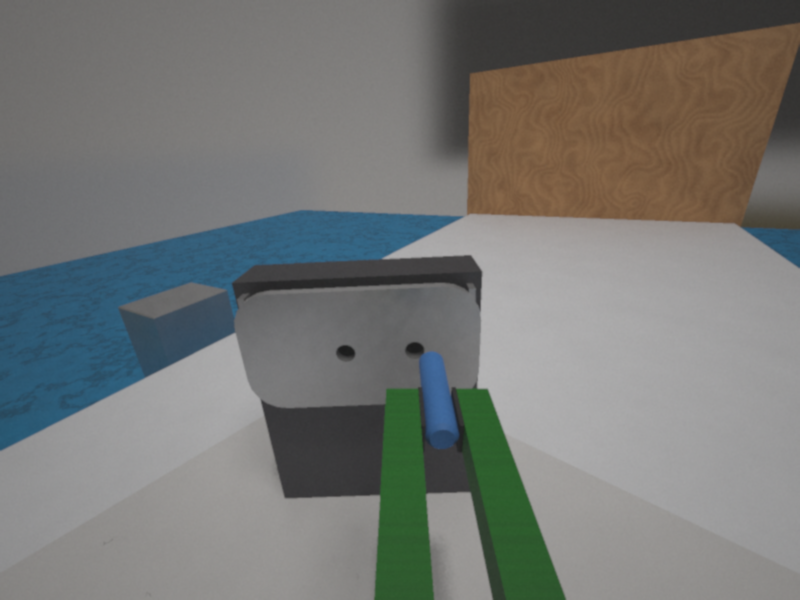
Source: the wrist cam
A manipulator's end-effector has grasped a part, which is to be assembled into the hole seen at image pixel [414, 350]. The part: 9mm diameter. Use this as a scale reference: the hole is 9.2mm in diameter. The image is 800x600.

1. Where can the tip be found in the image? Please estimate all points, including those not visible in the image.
[430, 360]
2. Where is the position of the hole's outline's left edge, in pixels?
[405, 351]
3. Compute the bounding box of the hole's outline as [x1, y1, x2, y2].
[405, 341, 424, 358]
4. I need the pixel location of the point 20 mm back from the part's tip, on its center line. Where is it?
[436, 395]
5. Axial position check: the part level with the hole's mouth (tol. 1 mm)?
No
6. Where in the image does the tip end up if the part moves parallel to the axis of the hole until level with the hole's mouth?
[424, 320]
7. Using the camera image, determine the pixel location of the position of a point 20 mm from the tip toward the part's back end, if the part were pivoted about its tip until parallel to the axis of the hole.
[436, 395]
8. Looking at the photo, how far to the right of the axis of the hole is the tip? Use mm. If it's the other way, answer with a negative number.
6.1
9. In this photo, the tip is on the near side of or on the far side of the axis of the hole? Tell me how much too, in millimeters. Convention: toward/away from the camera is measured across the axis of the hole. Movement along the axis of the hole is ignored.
Near side, 15.2 mm
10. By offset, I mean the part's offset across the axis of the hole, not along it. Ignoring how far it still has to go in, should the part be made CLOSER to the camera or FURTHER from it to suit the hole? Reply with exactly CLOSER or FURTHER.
FURTHER
